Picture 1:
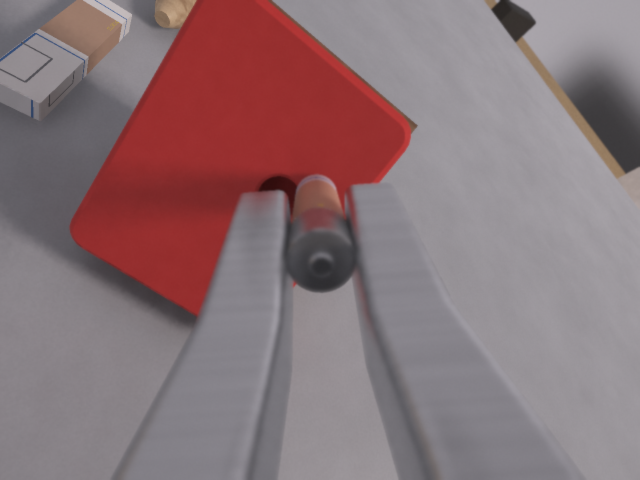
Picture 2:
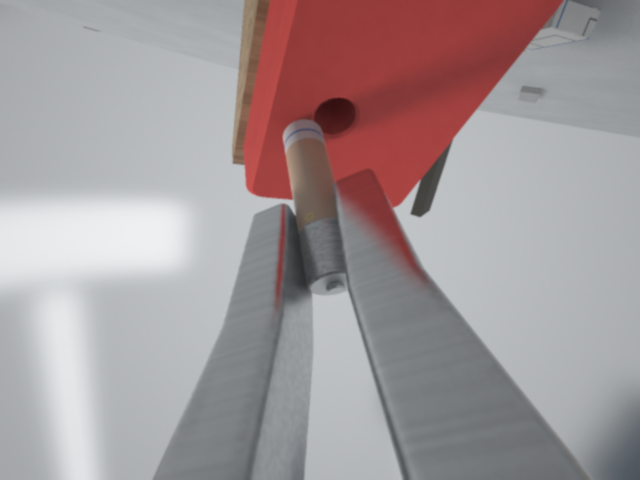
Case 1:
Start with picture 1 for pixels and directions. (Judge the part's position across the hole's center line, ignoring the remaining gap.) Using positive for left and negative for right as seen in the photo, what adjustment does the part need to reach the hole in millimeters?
+10 mm

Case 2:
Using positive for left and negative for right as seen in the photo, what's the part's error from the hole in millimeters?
-10 mm

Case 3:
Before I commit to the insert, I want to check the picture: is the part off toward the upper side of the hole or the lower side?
It's off toward the upper side in the picture.

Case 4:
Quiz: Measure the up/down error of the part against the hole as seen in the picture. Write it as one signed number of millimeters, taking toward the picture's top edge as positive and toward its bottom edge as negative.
+1 mm

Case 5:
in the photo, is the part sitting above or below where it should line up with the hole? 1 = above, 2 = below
1
